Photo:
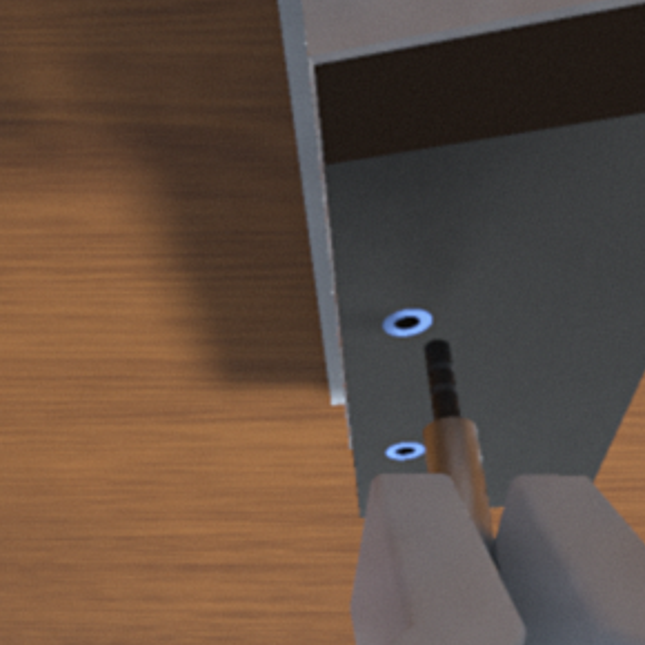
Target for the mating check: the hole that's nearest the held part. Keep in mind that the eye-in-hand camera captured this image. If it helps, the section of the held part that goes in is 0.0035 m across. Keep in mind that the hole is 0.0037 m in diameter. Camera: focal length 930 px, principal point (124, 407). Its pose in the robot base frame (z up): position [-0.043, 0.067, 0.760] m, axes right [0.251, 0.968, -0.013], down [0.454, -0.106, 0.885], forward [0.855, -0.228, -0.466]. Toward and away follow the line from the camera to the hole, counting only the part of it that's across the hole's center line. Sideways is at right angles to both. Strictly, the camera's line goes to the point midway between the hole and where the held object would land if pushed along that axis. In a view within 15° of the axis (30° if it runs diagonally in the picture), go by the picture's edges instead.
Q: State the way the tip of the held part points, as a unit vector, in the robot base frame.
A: [0.07, 0.02, -1.00]

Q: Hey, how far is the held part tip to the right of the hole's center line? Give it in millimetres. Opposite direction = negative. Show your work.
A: Tip at (436, 343), hole at (407, 322)
Gap along the axis ≈ 3.7 mm
Pushed straight in, it lands at (432, 321)
Its miss has a component of 25.1 px to the right
Scale that way ≈ 7.39 px/mm
Offset = 25.1 / 7.39 = 3.4 mm
Answer: 3.4

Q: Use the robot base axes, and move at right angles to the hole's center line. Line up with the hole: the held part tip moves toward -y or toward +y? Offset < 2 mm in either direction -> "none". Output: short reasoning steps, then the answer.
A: Move to the right ≈ -3.4 mm, along [-0.10, 1.00, 0.00]
Move further from the camera ≈ -1.0 mm, along [1.00, 0.10, 0.00]
y: -3.4 × 1.0 + -1.0 × 0.1 = -3.5 mm
Answer: -y

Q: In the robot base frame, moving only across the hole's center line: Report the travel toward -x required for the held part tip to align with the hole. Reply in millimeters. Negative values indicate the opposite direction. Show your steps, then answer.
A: Move to the right ≈ -3.4 mm, along [-0.10, 1.00, 0.00]
Move further from the camera ≈ -1.0 mm, along [1.00, 0.10, 0.00]
x: -3.4 × -0.1 + -1.0 × 1.0 = -0.7 mm
Answer: 0.7

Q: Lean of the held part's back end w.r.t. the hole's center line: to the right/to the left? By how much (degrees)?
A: Left, 1°

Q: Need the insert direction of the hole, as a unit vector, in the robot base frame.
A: [0.00, 0.00, -1.00]

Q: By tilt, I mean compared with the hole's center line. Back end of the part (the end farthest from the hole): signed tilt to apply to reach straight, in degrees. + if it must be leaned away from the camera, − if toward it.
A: 4°

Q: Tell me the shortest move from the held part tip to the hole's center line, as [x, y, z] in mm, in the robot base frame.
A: [-0.6, -3.5, 0.0]
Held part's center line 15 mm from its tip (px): (449, 436)
